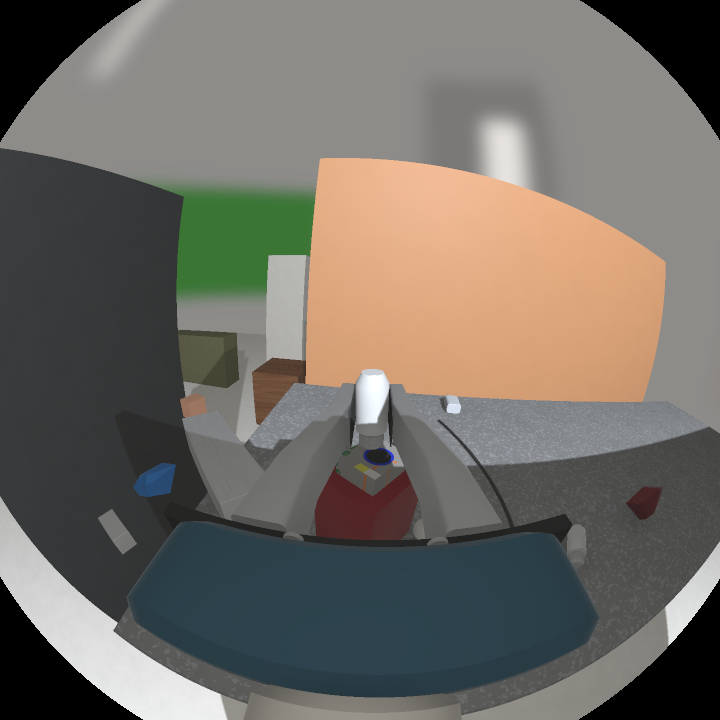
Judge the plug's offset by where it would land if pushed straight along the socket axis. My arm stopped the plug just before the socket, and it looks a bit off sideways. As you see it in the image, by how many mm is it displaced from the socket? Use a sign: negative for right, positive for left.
+6.2 mm
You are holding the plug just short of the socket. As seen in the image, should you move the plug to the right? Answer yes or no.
Yes
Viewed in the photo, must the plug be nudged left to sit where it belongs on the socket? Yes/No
No
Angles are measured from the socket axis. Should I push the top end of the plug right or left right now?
Right
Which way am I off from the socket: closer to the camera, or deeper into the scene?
Closer to the camera.
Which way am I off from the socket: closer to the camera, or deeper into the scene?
Closer to the camera.
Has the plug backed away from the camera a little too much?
No
